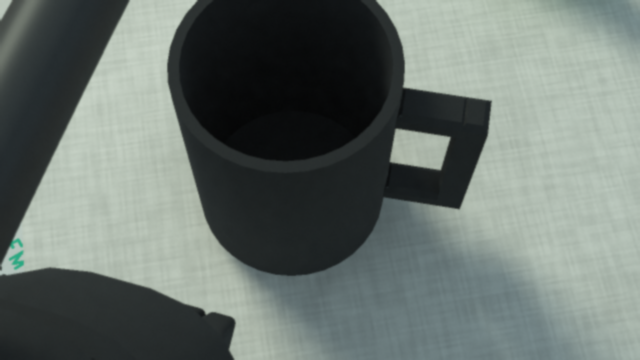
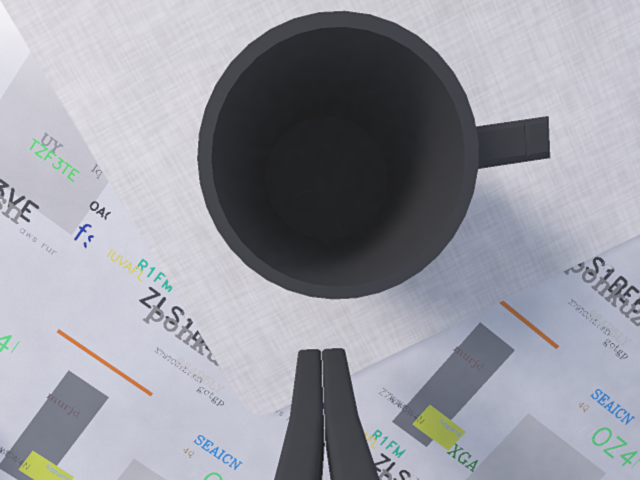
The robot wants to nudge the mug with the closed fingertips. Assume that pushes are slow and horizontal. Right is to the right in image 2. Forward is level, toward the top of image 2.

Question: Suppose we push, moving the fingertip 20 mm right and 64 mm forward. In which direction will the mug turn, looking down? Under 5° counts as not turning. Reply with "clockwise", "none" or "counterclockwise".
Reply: counterclockwise

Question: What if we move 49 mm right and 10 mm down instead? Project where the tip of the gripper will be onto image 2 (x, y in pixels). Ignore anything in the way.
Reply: (432, 354)

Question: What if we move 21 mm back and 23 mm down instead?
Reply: (321, 382)
